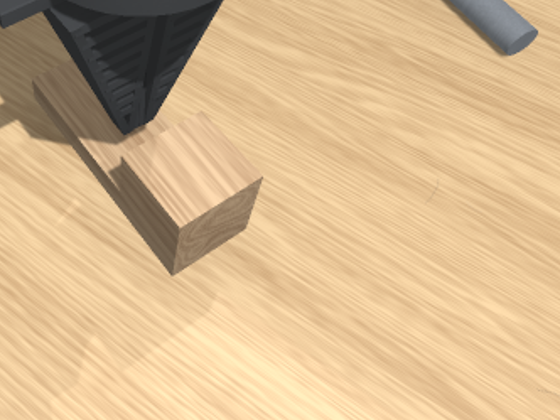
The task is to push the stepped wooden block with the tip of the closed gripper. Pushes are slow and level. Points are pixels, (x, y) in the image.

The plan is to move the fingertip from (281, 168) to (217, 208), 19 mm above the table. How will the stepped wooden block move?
It slides, and turns clockwise by about 20° (seen from above).
